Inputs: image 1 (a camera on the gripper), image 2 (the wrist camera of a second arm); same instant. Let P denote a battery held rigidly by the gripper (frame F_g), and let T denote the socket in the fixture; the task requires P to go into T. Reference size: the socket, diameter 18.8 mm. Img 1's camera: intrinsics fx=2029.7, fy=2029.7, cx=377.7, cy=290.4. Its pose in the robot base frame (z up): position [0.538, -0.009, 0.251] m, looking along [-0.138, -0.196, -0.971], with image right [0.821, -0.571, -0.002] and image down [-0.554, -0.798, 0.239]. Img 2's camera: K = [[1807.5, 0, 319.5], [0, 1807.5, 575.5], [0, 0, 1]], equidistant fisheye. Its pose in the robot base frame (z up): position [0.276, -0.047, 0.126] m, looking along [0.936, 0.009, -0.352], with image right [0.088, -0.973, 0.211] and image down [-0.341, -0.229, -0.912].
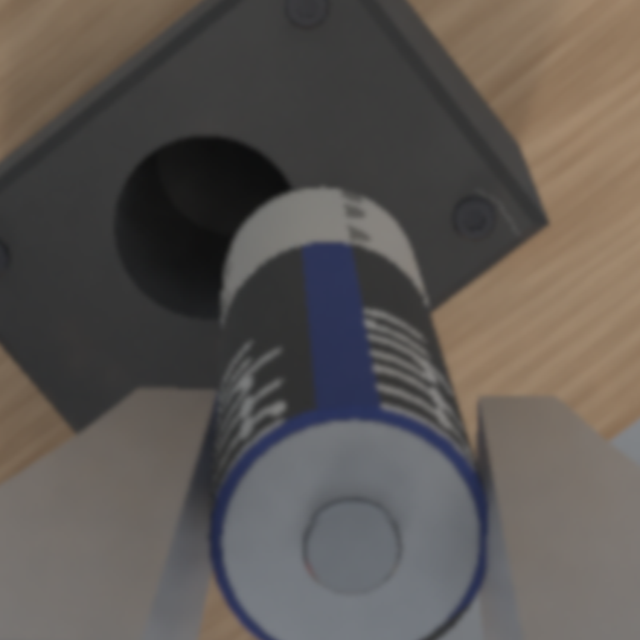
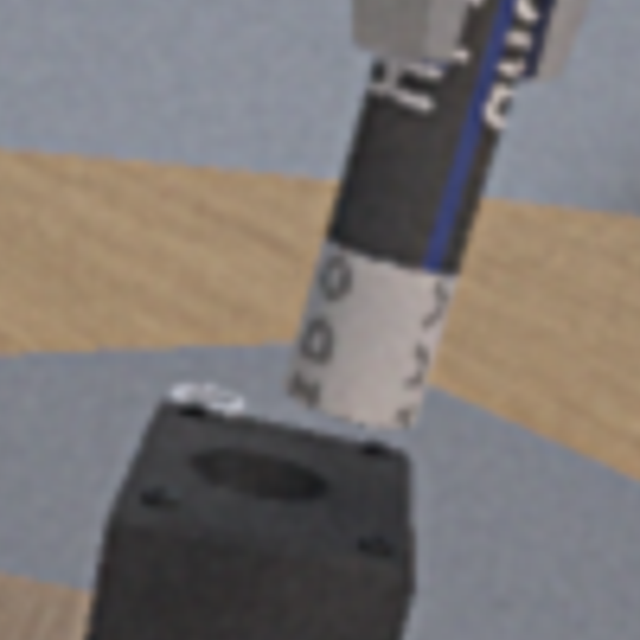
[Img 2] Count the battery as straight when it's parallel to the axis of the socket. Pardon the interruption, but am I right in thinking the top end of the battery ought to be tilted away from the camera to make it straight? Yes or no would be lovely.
No
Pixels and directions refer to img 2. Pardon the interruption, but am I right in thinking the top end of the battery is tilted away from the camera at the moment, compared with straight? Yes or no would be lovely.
Yes
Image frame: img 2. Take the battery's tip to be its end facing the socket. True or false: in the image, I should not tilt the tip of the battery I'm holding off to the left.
True
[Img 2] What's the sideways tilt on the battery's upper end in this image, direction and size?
Right, 3°
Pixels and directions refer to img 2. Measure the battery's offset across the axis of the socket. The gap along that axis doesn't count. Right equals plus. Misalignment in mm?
9 mm
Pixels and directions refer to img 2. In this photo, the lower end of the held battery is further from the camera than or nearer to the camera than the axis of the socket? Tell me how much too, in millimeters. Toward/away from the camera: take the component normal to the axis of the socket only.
7 mm further
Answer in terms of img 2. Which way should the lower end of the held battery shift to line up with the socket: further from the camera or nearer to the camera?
Nearer
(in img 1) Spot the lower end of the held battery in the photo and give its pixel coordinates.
(320,281)
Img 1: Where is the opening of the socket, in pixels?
(208,228)
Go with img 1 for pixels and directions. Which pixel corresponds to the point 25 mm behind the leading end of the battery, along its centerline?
(329,358)
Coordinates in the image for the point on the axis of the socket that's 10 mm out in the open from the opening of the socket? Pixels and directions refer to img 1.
(199,250)
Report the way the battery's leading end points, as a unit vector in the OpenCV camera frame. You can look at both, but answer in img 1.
[-0.06, -0.26, 0.96]
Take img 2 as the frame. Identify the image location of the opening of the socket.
(259,474)
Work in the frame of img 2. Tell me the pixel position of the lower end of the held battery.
(348,405)
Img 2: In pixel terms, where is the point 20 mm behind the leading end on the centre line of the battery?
(389,262)
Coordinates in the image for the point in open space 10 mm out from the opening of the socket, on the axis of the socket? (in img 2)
(275,402)
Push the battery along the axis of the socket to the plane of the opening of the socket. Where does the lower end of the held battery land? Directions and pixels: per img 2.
(332,473)
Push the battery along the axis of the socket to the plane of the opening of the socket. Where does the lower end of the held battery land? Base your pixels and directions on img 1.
(323,258)
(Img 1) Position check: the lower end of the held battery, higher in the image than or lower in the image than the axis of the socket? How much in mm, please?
3 mm lower
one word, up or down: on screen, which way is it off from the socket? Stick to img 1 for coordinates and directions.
down
